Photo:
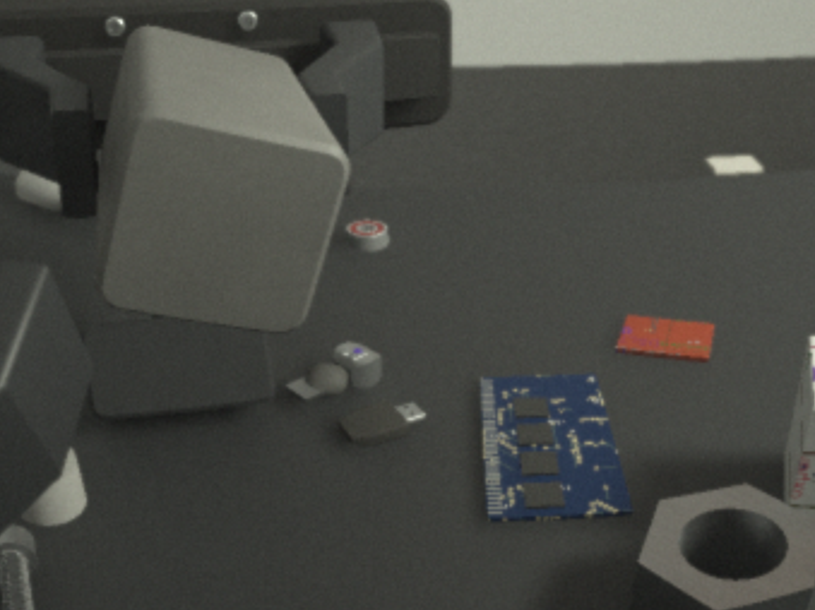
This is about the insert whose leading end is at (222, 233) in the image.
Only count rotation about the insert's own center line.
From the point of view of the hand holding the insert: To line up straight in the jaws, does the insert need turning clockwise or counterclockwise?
Clockwise

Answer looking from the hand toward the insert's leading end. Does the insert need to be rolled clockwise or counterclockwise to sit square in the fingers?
Clockwise

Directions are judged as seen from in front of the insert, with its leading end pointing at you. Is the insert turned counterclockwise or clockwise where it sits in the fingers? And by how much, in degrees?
Clockwise, 17°

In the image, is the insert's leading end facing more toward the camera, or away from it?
Toward

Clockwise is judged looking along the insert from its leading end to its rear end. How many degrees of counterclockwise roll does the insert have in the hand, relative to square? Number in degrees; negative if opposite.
-17
